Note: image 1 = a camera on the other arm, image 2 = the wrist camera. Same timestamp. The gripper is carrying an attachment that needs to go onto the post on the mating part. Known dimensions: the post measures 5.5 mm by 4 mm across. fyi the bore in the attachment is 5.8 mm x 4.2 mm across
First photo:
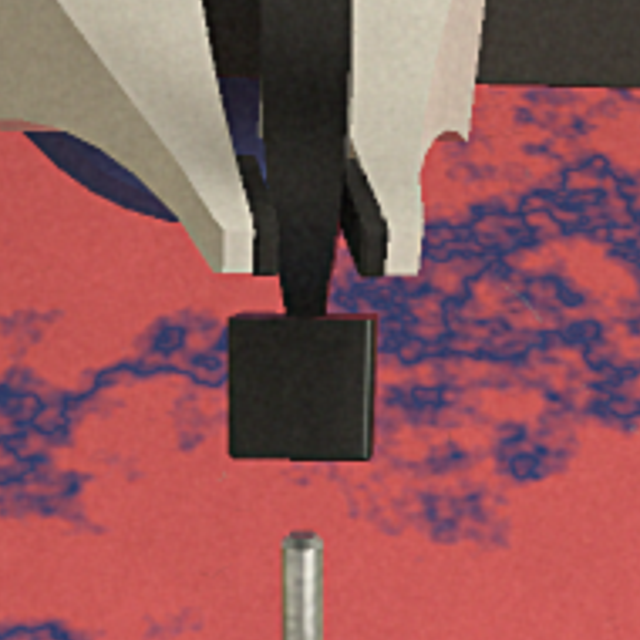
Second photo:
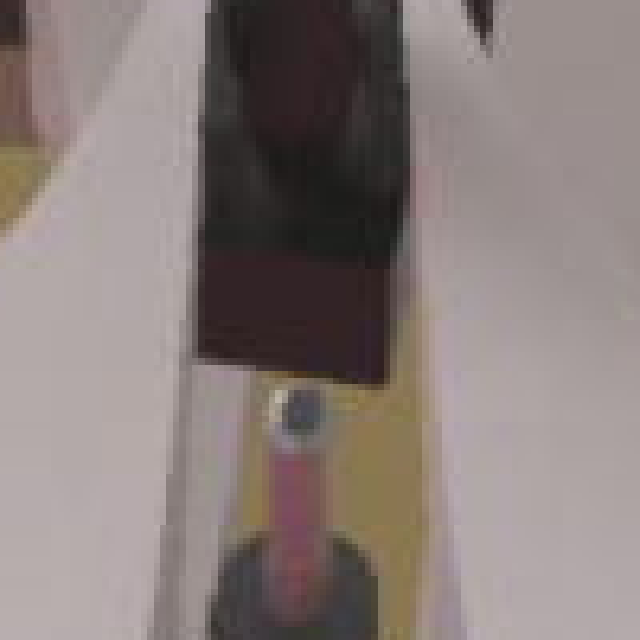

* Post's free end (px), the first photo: (302, 534)
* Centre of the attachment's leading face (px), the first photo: (304, 451)
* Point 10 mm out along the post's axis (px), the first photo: (301, 421)
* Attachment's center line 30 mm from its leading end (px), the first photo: (308, 65)
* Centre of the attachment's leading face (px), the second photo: (307, 286)
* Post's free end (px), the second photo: (301, 411)
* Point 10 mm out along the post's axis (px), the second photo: (305, 300)
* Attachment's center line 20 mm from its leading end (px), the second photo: (306, 53)
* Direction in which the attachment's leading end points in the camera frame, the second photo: [0.01, 0.69, 0.73]
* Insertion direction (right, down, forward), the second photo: [-0.01, 0.72, 0.69]
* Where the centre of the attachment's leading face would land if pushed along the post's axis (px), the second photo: (304, 373)
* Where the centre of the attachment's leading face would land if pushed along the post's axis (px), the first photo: (304, 541)
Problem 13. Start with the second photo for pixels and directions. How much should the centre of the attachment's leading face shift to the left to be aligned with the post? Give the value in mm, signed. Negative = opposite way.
0.1
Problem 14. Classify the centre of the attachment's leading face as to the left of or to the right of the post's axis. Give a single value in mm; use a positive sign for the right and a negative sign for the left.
0.1
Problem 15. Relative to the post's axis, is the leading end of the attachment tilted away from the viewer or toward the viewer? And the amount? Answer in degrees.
Away, 3°
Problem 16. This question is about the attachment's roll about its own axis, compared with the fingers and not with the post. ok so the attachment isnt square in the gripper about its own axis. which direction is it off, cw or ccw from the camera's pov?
cw
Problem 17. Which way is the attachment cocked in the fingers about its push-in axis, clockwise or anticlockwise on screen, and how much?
clockwise, 12°
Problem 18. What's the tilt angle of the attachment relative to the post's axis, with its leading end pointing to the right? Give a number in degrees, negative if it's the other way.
1
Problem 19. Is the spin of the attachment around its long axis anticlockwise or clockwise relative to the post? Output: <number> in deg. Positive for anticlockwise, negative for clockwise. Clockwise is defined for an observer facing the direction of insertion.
-4
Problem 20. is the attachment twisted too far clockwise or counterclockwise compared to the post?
clockwise
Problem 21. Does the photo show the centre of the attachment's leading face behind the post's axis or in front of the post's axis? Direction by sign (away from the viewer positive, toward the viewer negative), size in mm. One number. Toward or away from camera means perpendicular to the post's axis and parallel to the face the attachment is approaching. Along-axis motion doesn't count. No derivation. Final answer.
3.0
